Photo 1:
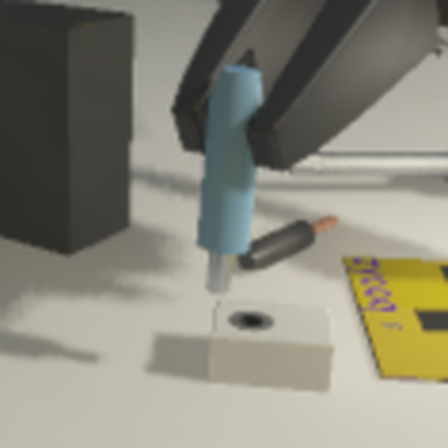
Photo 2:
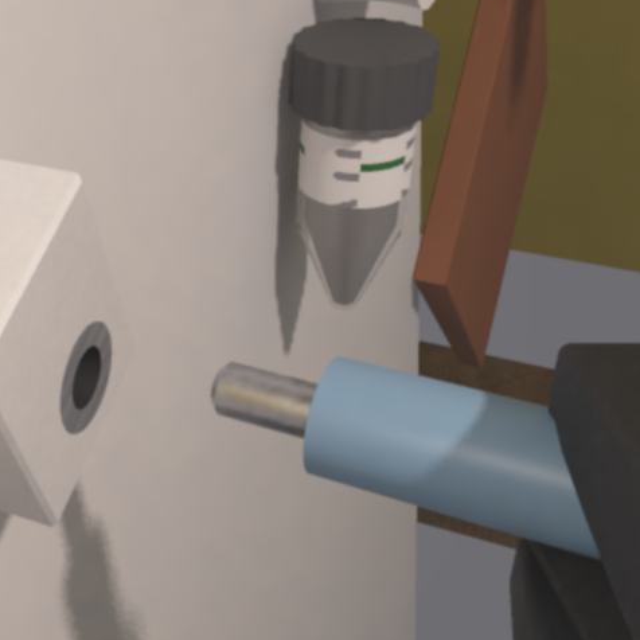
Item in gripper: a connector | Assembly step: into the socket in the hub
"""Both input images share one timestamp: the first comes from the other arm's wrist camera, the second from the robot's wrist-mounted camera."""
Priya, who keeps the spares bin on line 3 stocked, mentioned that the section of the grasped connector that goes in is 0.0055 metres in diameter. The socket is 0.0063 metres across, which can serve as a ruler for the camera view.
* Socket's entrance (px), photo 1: [251, 321]
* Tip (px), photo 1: [217, 291]
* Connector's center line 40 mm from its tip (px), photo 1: [235, 115]
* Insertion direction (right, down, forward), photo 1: [-0.01, 0.91, 0.41]
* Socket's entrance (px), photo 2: [86, 377]
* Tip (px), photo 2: [218, 386]
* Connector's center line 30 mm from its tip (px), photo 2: [533, 471]
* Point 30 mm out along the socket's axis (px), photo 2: [404, 459]
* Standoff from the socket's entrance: 10 mm
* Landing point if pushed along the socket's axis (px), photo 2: [129, 364]
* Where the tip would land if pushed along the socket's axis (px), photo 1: [215, 331]
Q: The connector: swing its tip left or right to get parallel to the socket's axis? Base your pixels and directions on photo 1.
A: Right
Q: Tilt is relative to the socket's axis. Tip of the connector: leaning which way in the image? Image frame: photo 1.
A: Left
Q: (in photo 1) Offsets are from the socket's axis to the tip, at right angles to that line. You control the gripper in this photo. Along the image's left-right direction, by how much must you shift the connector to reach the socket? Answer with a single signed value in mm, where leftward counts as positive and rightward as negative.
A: -8 mm
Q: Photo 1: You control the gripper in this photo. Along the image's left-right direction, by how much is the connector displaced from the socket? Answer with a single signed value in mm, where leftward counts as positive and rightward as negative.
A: +8 mm
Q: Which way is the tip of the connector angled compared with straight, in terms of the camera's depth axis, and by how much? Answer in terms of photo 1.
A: Toward the camera, 2.5°
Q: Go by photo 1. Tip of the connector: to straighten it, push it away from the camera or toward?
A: Away
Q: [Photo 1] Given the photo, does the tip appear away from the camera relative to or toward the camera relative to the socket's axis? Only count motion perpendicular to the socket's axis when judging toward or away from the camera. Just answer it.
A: Toward
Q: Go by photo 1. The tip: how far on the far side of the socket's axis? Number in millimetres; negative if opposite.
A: -7
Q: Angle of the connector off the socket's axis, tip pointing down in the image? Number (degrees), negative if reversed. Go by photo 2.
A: -1.2
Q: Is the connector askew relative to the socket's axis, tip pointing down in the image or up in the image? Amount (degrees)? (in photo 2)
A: Up, 1.2°
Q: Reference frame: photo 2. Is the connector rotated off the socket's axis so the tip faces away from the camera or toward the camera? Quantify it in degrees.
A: Away, 3.2°
